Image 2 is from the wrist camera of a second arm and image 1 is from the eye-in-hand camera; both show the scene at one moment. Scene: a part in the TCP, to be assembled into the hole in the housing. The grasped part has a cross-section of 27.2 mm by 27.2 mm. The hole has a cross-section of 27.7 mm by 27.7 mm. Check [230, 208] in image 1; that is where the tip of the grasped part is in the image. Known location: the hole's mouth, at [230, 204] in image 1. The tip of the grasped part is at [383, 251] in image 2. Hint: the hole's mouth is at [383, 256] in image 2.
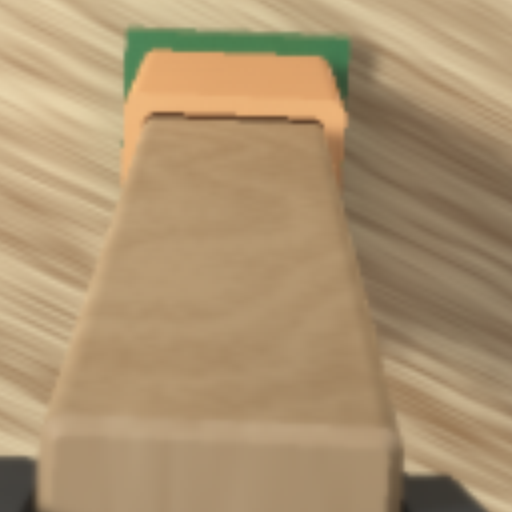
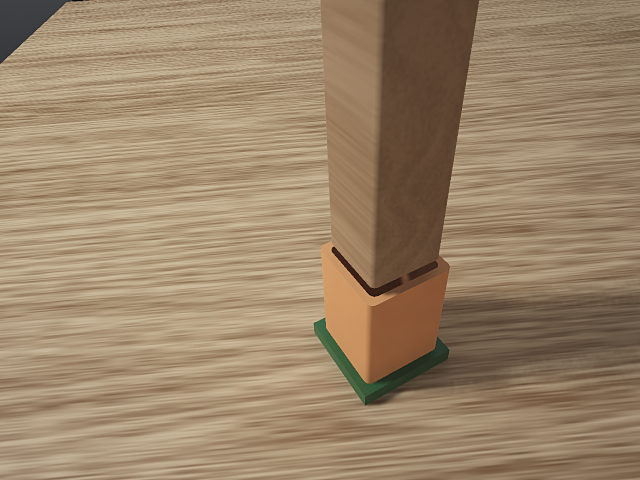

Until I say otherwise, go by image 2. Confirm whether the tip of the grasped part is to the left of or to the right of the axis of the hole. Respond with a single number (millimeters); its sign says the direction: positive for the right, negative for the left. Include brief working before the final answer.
Tip at [383, 251], hole at [383, 256]
Gap along the axis ≈ 2.5 mm
Pushed straight in, it lands at [383, 256]
Its miss has a component of 0.1 px to the left
Scale that way ≈ 2.91 px/mm
Offset = 0.1 / 2.91 = 0.0 mm
So: 0.0
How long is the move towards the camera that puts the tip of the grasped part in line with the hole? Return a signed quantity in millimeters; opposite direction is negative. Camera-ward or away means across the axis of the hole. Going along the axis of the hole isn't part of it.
0.0
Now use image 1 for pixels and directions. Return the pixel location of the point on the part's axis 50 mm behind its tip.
[226, 306]
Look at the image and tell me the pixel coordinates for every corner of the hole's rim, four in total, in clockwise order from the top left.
[142, 111], [326, 118], [317, 295], [138, 287]
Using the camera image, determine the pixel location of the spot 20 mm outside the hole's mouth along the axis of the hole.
[229, 237]
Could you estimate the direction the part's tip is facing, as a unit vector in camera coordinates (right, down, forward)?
[0.03, -0.25, 0.97]
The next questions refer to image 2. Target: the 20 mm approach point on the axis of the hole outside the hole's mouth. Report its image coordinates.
[385, 212]
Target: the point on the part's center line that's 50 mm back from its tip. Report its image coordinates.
[390, 119]
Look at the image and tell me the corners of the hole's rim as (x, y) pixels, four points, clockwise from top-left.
[328, 248], [392, 221], [440, 265], [372, 298]
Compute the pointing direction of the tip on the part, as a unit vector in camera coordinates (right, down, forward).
[0.05, 0.74, 0.67]
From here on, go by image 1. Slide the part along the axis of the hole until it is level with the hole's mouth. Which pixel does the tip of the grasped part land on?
[230, 204]
